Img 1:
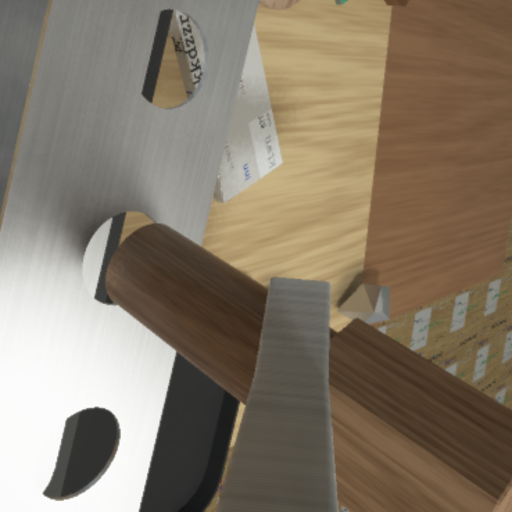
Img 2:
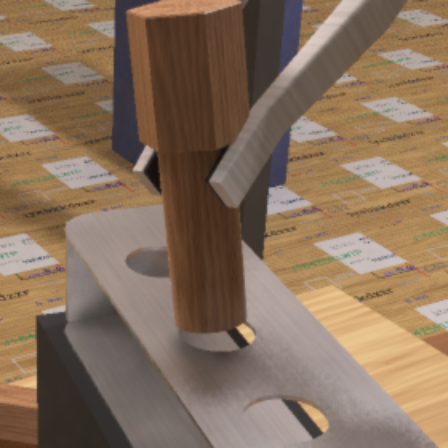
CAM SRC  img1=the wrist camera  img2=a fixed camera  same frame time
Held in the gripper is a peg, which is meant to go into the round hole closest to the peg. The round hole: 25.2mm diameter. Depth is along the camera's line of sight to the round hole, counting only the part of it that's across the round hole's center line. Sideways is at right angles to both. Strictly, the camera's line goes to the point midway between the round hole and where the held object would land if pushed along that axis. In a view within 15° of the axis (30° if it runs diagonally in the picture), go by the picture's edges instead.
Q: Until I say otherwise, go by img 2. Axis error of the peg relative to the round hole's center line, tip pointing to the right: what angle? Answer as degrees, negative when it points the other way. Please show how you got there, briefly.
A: Tip at [211, 319]
50 mm back along its center line: [197, 168]
If it were straight, that would be at [220, 174]
The difference has a component of 23.6 px to the left
At about 3.29 px/mm, that's 23.6 / 3.29 = 7.2 mm
Its tail end leans asin(7.2 / 50) = 8° that way, so its tip points to the right
So: 8

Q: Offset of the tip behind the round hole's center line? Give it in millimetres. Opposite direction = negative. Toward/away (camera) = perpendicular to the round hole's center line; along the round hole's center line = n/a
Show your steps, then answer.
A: Img 2: tip at [211, 319], round hole at [216, 331]
Img 1: tip at [143, 265], round hole at [125, 258]
Let g be the gap along the axis, d the offset away from img 2's camera, and s the offset to the right in img 2
s ≈ -2.2 mm
In img 2 it looks 3.9 mm out along the axis: 0.87 g + 0.49 d = 3.9
In img 1 it looks -0.5 mm across the axis (down is positive): 0.99 d - 0.11 s = -0.5
Solving: g = 4.9 mm, d = -0.7 mm
So: -0.7

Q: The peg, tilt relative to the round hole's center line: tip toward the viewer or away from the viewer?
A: toward
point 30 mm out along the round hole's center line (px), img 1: [202, 295]
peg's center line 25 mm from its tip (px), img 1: [210, 311]
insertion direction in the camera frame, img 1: [-0.73, -0.20, 0.65]
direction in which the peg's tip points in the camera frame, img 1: [-0.73, -0.36, 0.57]
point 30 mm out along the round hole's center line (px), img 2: [222, 248]
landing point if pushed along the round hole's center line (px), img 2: [210, 332]
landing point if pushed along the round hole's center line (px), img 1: [132, 259]

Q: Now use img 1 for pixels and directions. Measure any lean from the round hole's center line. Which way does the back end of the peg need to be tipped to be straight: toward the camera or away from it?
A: The back end needs to be tipped toward the camera.

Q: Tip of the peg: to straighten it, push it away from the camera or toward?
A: Away

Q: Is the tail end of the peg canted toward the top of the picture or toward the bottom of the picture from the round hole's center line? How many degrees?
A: 7° down
